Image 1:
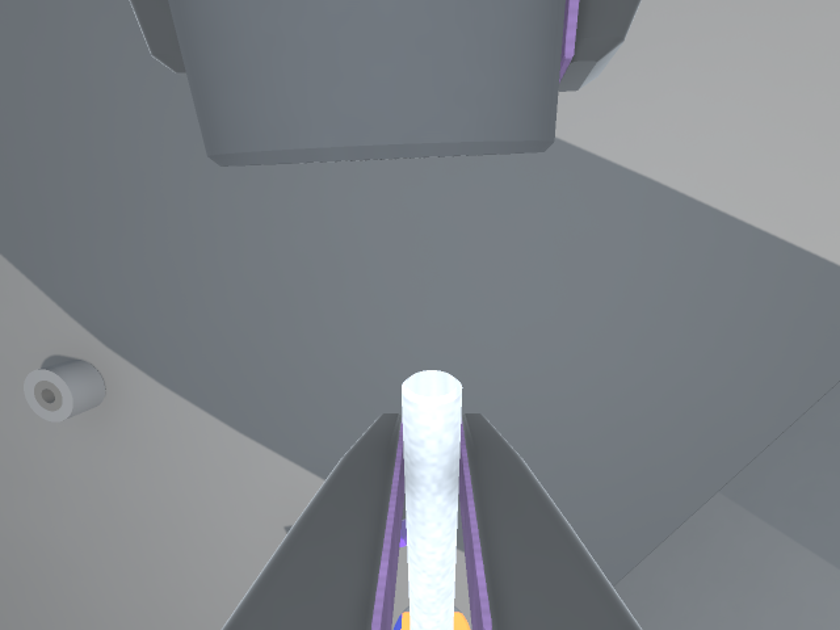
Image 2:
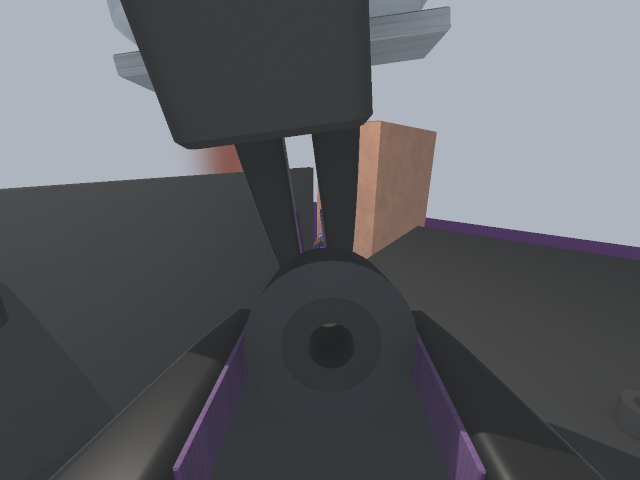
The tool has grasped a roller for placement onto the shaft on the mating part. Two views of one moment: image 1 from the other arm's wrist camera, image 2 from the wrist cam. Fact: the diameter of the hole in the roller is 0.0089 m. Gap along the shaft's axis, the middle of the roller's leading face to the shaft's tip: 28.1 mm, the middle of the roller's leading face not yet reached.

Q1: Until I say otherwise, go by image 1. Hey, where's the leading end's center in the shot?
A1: [387, 159]

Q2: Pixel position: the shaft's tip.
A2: [431, 382]

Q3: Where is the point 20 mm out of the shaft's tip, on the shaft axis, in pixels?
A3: [431, 234]

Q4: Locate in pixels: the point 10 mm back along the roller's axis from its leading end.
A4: [378, 38]

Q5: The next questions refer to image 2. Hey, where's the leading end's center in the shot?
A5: [328, 310]

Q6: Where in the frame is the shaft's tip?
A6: [317, 291]

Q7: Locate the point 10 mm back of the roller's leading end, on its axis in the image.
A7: [329, 325]

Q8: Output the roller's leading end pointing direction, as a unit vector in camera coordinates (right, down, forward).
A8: [-0.04, -0.14, 0.99]

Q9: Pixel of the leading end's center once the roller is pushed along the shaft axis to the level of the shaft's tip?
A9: [328, 282]

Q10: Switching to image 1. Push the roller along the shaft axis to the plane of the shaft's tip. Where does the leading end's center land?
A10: [397, 394]

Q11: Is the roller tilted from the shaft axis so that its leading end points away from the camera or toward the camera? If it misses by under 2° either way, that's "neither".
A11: neither

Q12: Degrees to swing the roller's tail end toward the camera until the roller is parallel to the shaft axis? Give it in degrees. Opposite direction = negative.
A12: 0

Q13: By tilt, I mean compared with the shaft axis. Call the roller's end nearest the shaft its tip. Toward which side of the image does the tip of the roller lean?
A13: Right

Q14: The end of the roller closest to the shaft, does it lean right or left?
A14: It leans right.

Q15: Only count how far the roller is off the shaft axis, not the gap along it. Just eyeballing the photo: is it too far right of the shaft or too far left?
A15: It's too far left.

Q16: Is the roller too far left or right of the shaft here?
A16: left

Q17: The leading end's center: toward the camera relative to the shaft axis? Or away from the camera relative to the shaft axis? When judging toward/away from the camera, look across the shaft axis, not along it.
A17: Toward

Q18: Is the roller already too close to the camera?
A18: Yes

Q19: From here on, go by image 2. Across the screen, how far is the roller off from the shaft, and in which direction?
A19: 3.7 mm to the right
